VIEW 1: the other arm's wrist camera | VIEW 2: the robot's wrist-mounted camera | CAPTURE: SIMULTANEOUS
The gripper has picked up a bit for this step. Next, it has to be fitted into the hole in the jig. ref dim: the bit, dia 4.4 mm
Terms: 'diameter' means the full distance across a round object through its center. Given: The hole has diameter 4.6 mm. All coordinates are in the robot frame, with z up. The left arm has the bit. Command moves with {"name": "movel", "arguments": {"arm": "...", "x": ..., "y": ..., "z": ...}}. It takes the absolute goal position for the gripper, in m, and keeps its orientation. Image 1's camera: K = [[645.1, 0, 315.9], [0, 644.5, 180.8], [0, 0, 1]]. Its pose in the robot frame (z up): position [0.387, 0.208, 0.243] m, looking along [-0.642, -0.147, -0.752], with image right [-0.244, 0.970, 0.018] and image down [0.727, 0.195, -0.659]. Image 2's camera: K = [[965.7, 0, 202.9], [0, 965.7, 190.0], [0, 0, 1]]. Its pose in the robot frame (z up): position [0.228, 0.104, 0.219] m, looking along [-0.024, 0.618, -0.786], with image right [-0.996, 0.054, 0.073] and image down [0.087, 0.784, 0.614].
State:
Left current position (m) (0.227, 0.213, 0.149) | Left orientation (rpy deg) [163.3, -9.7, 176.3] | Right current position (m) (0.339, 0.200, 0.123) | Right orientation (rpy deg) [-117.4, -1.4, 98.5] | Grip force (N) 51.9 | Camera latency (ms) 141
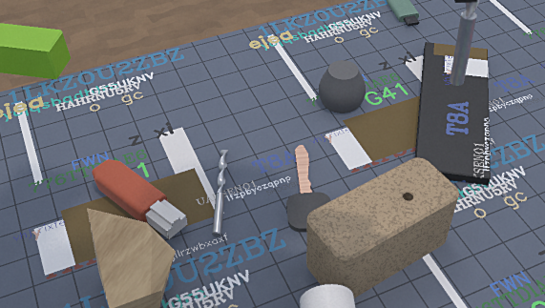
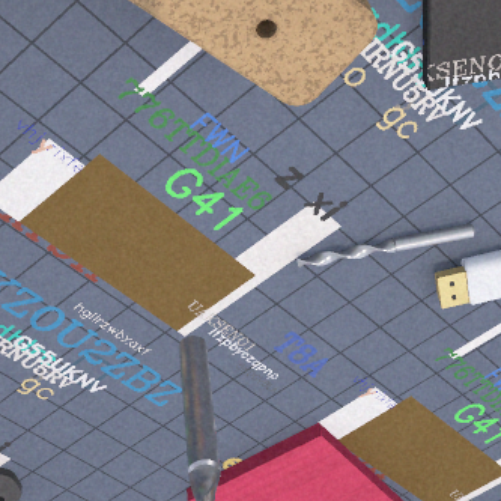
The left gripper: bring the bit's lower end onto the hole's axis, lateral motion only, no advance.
{"name": "movel", "arguments": {"arm": "left", "x": 0.205, "y": 0.205, "z": 0.149}}
